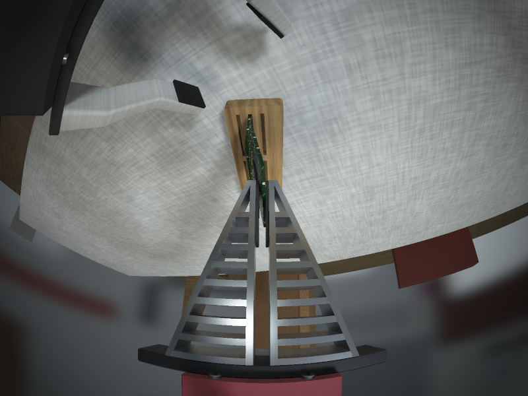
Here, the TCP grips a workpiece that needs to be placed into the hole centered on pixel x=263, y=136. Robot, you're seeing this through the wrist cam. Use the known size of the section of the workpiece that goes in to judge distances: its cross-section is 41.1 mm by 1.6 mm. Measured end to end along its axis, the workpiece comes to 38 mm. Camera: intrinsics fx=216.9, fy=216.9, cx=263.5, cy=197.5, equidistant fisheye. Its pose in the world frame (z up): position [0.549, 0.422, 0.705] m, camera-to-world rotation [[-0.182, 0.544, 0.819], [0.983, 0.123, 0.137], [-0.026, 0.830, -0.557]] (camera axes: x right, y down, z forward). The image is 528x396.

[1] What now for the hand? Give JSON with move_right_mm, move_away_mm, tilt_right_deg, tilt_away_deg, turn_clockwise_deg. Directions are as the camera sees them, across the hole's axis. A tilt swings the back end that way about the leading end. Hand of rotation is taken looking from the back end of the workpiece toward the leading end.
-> {"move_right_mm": 5.6, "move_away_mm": 10.5, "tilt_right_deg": -10, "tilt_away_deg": 14, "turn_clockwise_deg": -2}

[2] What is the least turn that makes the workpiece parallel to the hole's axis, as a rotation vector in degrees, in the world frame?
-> [9, 15, 0]

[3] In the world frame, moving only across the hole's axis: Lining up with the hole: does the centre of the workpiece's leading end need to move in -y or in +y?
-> +y

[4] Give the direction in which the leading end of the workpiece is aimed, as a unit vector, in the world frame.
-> [0.25, -0.15, -0.96]

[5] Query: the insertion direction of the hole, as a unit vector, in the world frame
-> [0.00, 0.00, -1.00]
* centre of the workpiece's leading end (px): [253, 158]
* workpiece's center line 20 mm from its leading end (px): [258, 178]
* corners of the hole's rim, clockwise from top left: [260, 114], [263, 114], [266, 155], [263, 156]
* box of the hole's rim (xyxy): [260, 114, 266, 156]
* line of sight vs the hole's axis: 40°
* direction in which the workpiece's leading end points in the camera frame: [-0.17, -0.67, 0.72]
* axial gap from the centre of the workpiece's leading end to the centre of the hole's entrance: 34.2 mm
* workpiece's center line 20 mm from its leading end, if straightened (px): [251, 184]
